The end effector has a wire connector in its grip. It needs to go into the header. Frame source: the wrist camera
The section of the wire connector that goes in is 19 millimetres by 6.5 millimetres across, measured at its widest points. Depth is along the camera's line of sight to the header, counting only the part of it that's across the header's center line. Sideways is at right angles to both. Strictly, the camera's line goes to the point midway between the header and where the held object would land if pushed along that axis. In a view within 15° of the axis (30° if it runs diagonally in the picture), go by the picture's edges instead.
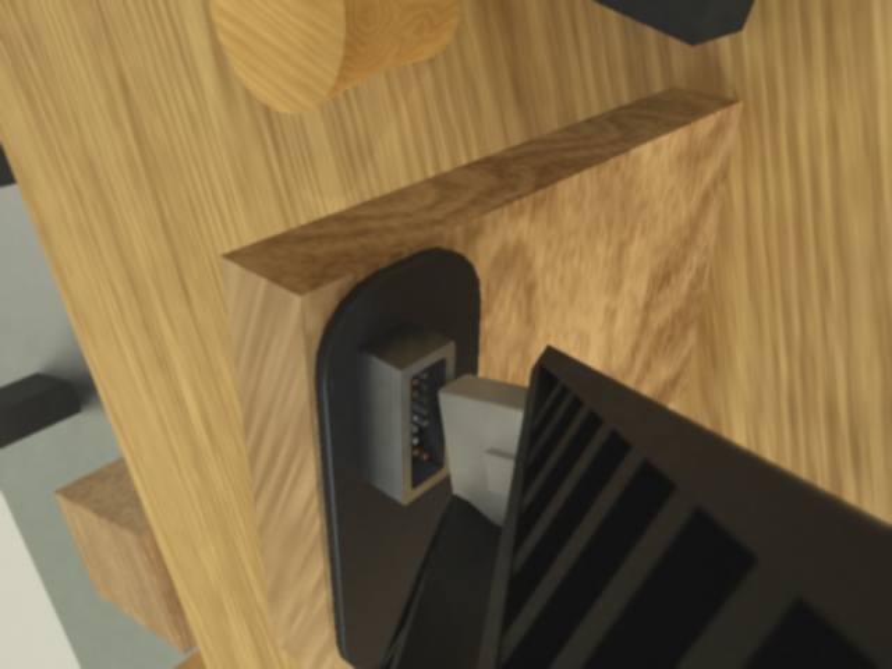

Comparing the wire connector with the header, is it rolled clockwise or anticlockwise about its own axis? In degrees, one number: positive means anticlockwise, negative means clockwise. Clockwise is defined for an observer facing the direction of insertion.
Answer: -3

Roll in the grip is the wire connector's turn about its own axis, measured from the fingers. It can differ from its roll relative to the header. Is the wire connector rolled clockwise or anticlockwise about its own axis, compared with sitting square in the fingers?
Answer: anticlockwise

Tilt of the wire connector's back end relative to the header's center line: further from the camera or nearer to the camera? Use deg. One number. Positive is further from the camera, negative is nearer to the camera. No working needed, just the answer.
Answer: -9

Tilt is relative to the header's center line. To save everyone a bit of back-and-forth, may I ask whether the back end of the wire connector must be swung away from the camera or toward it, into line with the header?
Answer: Away

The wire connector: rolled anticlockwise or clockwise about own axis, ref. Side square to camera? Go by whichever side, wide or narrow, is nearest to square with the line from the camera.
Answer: anticlockwise

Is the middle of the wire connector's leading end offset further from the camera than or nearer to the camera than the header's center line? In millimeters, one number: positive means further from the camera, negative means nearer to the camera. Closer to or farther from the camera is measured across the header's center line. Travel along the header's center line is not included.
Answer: 5

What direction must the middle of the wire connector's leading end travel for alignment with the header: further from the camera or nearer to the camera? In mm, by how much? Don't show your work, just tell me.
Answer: 5 mm nearer

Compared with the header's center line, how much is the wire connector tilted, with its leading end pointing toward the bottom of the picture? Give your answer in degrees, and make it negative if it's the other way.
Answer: 10

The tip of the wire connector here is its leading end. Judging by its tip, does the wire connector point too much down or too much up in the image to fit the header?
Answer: down
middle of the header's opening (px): (428, 425)
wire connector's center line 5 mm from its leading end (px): (488, 450)
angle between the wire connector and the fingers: 54 degrees
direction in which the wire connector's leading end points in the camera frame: [-0.74, -0.13, 0.66]
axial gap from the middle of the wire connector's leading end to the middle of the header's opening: 3 mm
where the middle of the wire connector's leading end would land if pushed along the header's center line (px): (445, 433)
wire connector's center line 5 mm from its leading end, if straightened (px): (488, 458)
